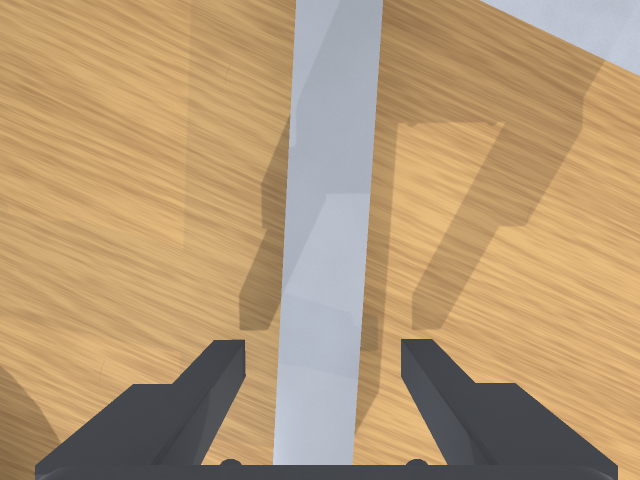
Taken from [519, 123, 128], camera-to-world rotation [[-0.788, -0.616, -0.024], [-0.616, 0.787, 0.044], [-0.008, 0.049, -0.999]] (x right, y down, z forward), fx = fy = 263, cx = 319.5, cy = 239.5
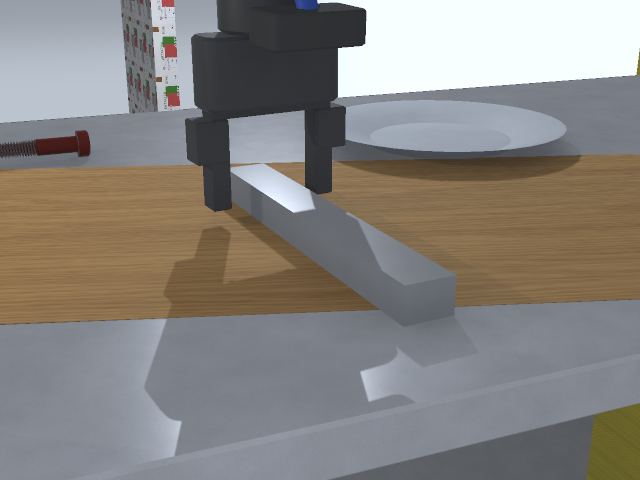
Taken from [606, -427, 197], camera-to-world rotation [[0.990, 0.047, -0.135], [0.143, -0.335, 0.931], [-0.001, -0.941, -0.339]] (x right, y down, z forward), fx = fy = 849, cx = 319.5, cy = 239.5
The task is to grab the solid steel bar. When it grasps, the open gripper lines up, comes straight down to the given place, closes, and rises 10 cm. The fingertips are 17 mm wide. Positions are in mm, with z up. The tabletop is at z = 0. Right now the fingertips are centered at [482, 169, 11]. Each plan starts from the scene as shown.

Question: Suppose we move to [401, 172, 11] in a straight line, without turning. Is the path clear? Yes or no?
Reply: No

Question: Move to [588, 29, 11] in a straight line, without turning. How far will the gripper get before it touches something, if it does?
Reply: All the way

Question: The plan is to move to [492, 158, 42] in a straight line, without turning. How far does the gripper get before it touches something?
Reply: All the way

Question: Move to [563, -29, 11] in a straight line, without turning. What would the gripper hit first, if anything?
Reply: The solid steel bar

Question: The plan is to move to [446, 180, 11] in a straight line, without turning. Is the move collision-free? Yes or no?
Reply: No
